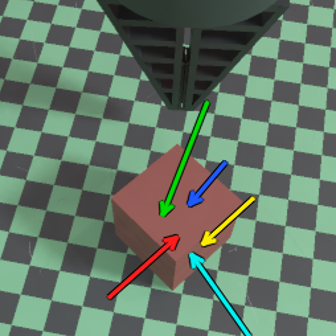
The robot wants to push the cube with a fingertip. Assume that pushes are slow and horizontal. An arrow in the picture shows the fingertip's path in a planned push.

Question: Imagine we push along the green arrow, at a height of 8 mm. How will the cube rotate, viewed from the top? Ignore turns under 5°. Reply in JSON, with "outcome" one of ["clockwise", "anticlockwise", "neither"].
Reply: {"outcome": "anticlockwise"}
